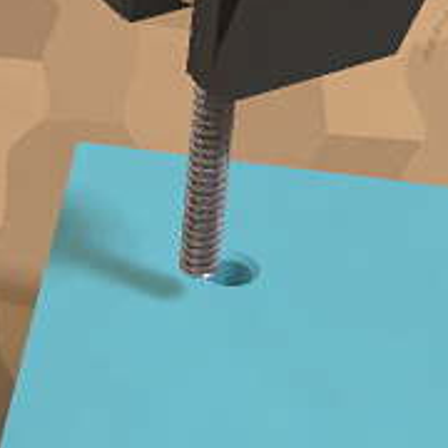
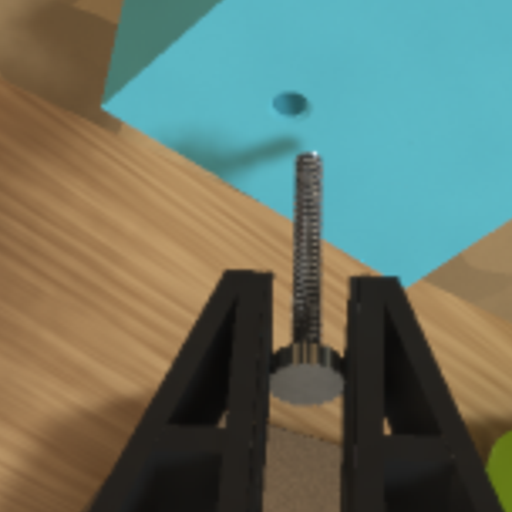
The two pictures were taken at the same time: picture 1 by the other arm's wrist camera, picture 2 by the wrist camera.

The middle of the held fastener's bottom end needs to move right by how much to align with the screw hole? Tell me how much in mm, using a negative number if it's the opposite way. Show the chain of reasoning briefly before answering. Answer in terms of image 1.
Tip at (198, 267), screw hole at (228, 267)
Gap along the axis ≈ 2.9 mm
Pushed straight in, it lands at (194, 300)
Its miss has a component of 29.9 px left
Scale that way ≈ 13.48 px/mm
Offset = 29.9 / 13.48 = 2.2 mm
Answer: 2.2
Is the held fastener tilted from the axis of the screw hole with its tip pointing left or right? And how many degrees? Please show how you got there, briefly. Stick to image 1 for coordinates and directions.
Tip at (198, 267)
10 mm back along its center line: (209, 156)
If it were straight, that would be at (212, 152)
The difference has a component of 2.4 px left
At about 14.25 px/mm, that's 2.4 / 14.25 = 0.2 mm
Its rear end leans asin(0.2 / 10) = 1° that way, so its tip points right
Answer: 1 deg right
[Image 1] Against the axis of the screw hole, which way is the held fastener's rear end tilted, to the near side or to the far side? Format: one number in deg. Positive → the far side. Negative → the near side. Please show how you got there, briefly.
If it were straight, the held fastener would be seen about 54° from end-on
It's seen about 52° from end-on
Its rear end leans 54 - 52 = 2° to the near side, so its tip points to the far side
Answer: -2
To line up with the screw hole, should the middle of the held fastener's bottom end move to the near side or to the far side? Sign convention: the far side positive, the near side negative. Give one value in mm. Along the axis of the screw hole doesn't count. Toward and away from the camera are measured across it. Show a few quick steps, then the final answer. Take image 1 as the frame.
Image 1: tip at (198, 267), screw hole at (228, 267)
Image 2: tip at (308, 159), screw hole at (289, 107)
Let g be the gap along the axis, d the offset away from image 1's camera, and s the offset to the right in image 1
s ≈ -2.2 mm
In image 1 it looks -0.3 mm out along the axis: 0.81 g + 0.58 d = -0.3
In image 2 it looks 5.2 mm out along the axis: 0.72 g - 0.41 d - 0.56 s = 5.2
Solving: g = 2.9 mm, d = -4.6 mm
Answer: 4.6
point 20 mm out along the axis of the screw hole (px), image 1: (258, 34)
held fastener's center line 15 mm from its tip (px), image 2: (307, 281)
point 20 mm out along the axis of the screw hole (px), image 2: (279, 263)
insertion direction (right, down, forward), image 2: [0.02, -0.61, 0.79]
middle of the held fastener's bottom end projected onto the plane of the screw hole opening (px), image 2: (309, 138)
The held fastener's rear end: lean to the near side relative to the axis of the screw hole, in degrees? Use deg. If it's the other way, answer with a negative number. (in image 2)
-3
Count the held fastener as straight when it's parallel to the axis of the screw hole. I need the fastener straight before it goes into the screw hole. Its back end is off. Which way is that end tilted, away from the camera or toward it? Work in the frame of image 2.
Away from the camera.
